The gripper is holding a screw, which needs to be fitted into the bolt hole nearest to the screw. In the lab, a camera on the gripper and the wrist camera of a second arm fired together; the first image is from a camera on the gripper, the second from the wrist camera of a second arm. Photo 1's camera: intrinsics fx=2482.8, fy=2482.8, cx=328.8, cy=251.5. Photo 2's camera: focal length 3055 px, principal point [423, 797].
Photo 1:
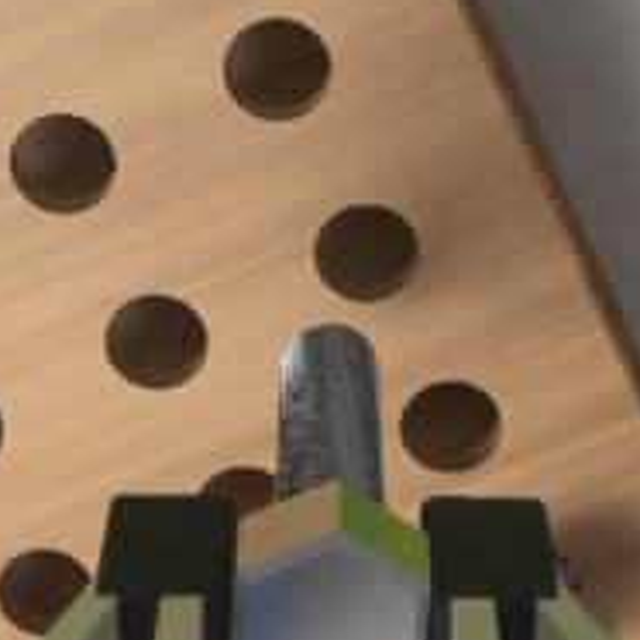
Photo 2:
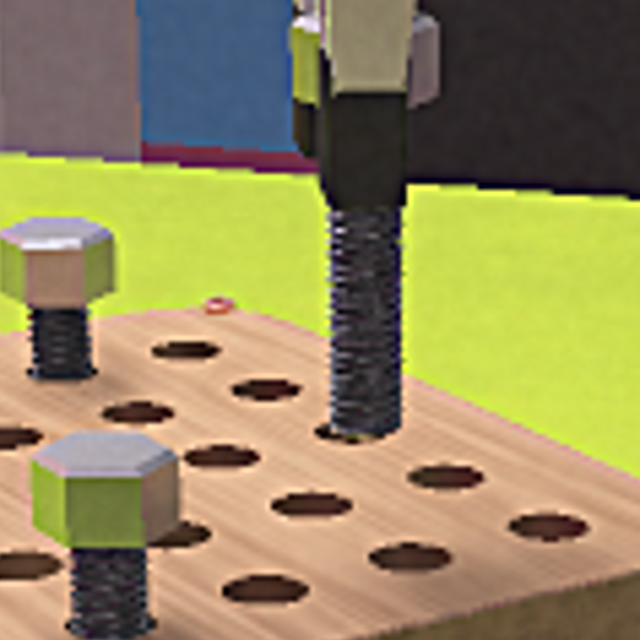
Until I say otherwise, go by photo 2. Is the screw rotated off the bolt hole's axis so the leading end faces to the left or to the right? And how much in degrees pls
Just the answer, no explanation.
0°
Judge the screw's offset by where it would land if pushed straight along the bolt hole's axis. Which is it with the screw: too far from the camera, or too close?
Too far from the camera, 2 mm.
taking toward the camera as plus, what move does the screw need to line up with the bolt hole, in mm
+2 mm
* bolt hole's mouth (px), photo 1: [366, 253]
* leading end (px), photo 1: [330, 366]
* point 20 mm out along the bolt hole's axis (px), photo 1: [369, 349]
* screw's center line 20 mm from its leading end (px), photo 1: [329, 479]
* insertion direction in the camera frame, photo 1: [0.00, -0.37, 0.93]
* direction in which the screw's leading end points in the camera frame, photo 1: [0.00, -0.37, 0.93]
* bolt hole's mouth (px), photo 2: [410, 557]
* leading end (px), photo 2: [365, 427]
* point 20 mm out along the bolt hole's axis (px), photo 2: [412, 372]
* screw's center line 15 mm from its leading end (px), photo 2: [365, 285]
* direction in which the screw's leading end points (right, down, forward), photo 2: [-0.01, 0.91, 0.42]
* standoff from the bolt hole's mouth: 13 mm
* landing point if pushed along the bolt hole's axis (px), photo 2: [365, 549]
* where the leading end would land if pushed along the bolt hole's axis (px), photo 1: [330, 301]
